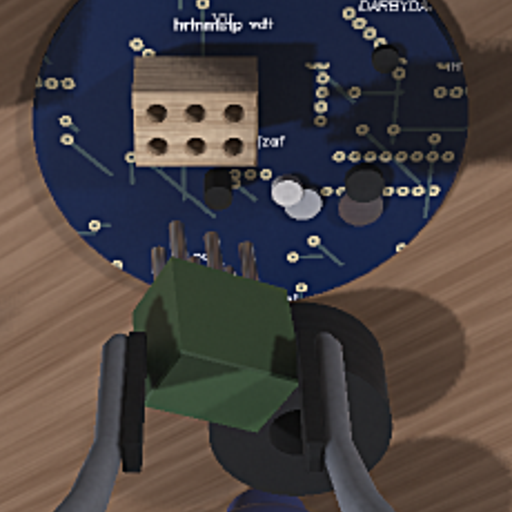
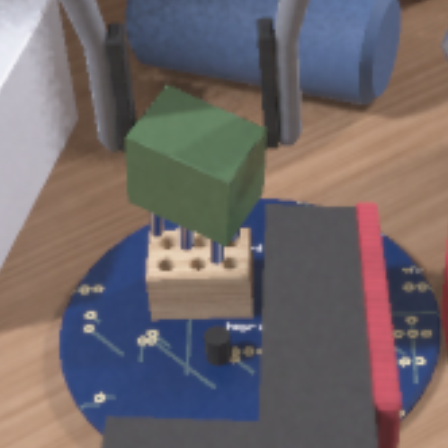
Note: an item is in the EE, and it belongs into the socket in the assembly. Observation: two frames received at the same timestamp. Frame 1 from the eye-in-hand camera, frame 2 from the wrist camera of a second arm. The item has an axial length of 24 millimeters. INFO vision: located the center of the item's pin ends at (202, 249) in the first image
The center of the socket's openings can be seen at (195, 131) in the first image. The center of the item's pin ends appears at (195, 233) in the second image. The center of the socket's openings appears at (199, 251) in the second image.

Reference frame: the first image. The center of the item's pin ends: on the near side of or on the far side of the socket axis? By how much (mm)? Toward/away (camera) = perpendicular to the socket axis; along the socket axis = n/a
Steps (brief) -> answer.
The first image: tip at (202, 249), socket at (195, 131)
The second image: tip at (195, 233), socket at (199, 251)
Let g be the gap along the axis, d the offset away from the first image's camera, and s the offset to the right in the first image
s ≈ 1.0 mm
In the first image it looks 15.0 mm out along the axis: 0.53 g + 0.85 d = 15.0
In the second image it looks 2.8 mm out along the axis: 0.72 g - 0.69 d - 0.09 s = 2.8
Solving: g = 13.1 mm, d = 9.5 mm
So: 9.5 mm to the far side
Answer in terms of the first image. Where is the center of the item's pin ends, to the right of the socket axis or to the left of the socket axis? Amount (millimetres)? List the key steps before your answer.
Tip at (202, 249), socket at (195, 131)
Gap along the axis ≈ 13.1 mm
Pushed straight in, it lands at (202, 192)
Its miss has a component of 7.4 px right
Scale that way ≈ 7.43 px/mm
Offset = 7.4 / 7.43 = 1.0 mm
So: 1.0 mm right
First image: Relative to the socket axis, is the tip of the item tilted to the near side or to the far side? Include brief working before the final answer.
If it were straight, the item would be seen about 37° from end-on
It's seen about 47° from end-on
Its back end leans 47 - 37 = 10° to the far side, so its tip points to the near side
So: Near side
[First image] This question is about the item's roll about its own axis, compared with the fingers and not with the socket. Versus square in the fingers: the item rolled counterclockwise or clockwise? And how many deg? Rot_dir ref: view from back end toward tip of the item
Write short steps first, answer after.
Across its tip, its midline runs from (162, 237) to (241, 260)
Square in the fingers, that would run from (158, 252) to (246, 245)
So it's rolled about 28° clockwise
So: 28° clockwise
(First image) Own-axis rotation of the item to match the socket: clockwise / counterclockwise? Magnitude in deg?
27° counterclockwise
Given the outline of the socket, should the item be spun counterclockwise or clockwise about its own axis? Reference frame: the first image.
Counterclockwise
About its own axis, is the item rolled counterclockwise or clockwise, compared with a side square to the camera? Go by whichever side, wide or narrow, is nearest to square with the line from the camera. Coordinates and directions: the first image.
Clockwise
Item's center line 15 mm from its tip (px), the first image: (214, 337)
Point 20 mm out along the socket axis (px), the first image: (194, 219)
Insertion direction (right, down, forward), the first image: [-0.01, -0.66, 0.75]
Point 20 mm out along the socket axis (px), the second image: (188, 157)
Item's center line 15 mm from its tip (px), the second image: (196, 171)
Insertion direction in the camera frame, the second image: [0.05, 0.71, 0.70]
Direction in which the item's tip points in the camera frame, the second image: [-0.04, 0.57, 0.82]
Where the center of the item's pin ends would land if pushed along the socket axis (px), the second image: (201, 294)
